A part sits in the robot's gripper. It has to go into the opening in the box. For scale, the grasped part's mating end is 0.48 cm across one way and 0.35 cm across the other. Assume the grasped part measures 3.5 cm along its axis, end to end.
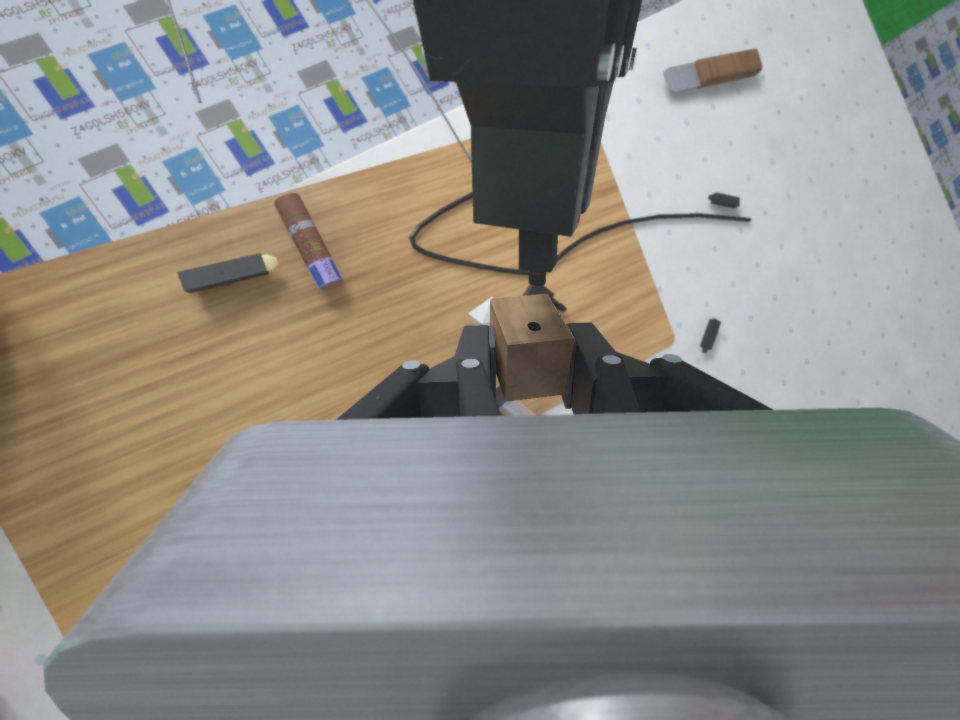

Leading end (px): (537, 283)
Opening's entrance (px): (534, 326)
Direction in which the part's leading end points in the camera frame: [0.05, 0.83, 0.56]
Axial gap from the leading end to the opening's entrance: 13 mm
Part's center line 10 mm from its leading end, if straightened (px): (540, 248)
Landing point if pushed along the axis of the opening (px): (533, 323)

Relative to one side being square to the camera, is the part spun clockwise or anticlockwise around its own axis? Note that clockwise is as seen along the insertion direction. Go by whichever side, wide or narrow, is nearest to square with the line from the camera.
Clockwise

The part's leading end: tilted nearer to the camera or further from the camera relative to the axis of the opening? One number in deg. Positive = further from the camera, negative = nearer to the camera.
-3

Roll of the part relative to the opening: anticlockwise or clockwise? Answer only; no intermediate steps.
Anticlockwise

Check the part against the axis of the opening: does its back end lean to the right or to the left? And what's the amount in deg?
Left, 3 degrees

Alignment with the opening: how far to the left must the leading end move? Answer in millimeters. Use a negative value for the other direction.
0

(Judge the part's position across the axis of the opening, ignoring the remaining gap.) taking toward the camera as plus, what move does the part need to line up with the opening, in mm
+1 mm

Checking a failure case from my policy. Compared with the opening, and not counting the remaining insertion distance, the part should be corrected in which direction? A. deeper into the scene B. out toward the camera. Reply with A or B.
B
